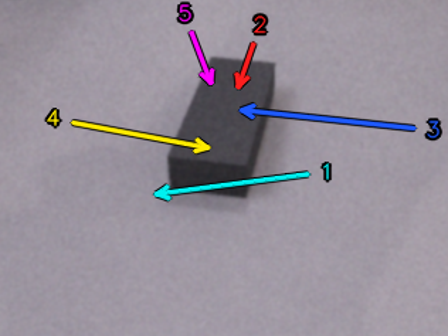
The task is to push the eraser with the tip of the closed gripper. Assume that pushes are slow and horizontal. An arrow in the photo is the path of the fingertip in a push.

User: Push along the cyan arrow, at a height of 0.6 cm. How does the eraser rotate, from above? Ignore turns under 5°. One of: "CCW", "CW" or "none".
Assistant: CW
